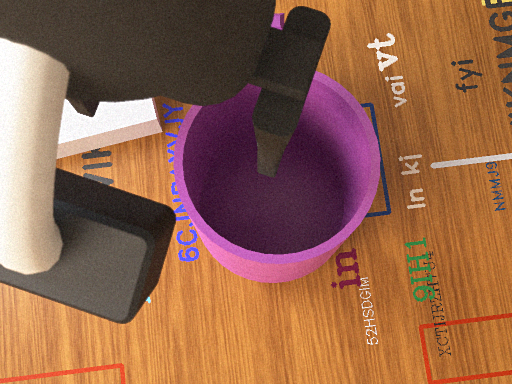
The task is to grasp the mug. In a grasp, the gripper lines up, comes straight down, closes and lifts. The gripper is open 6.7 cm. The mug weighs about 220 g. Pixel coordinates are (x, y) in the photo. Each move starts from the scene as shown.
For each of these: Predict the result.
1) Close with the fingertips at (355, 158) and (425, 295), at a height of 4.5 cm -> A finger hits the mug on the way in.
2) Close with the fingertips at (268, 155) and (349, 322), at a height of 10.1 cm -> The fingers miss it, and close on air.
